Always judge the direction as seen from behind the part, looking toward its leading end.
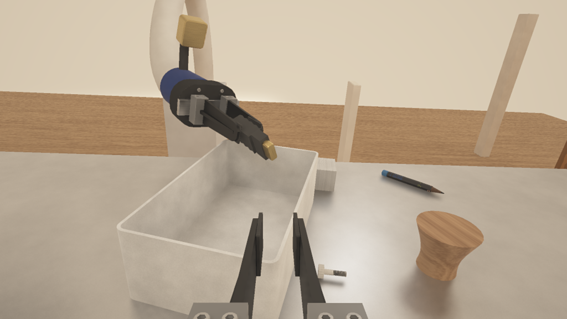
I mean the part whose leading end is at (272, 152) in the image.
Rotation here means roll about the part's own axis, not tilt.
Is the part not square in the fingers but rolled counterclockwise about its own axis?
No
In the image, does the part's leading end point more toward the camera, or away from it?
Toward
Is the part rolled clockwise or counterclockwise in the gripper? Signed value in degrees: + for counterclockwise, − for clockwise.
-31
